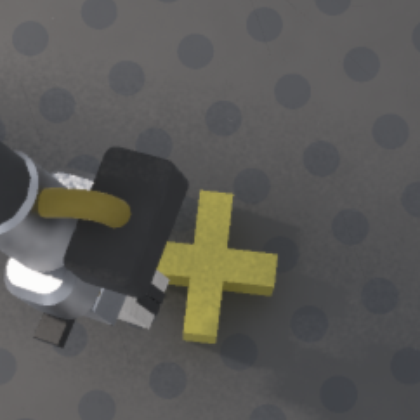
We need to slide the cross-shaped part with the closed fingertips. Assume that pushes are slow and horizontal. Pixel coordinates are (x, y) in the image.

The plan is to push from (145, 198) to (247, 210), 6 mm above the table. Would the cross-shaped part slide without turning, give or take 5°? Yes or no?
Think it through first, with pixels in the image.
In the image, it goes mostly right.
The center of mass is at (207, 267).
The push's line passes above the center of mass.
Pushing right, above the center of mass, turns it clockwise.
Answer: No
